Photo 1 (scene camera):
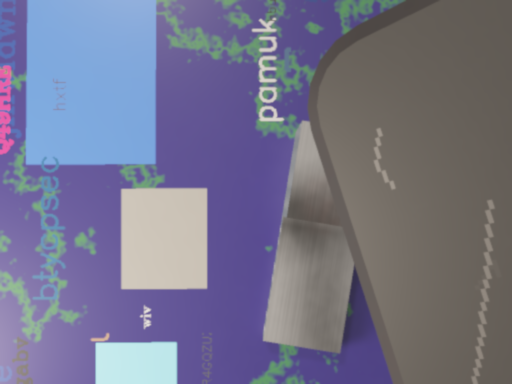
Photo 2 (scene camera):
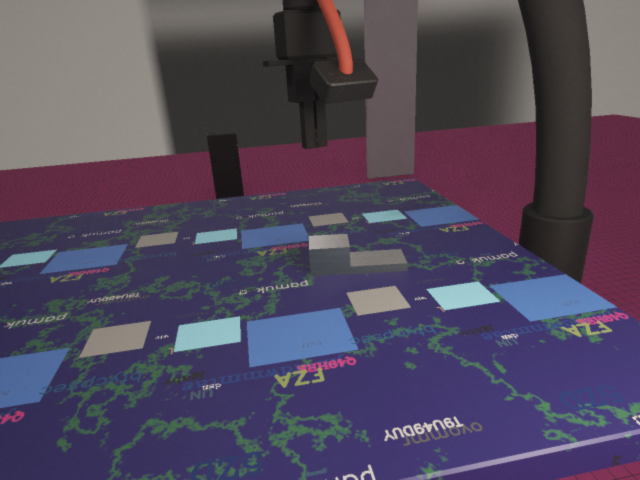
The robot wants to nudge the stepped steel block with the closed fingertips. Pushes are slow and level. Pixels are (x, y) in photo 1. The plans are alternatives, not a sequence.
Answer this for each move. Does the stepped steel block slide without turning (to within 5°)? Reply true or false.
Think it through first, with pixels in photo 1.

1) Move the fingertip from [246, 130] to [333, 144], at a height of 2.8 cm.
Center of mass: [324, 209]
Looking along the push, its line passes 3.2 cm left of the center of mass.
Pushing on the left turns it clockwise.
Answer: false

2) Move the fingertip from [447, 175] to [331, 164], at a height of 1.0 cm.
Center of mass: [324, 209]
Looking along the push, its line passes 2.4 cm right of the center of mass.
Pushing on the right turns it counterclockwise.
Answer: false

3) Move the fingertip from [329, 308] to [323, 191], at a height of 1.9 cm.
Center of mass: [324, 209]
Looking along the push, its line passes 0.1 cm left of the center of mass.
That leaves almost no lever to turn it.
Answer: true
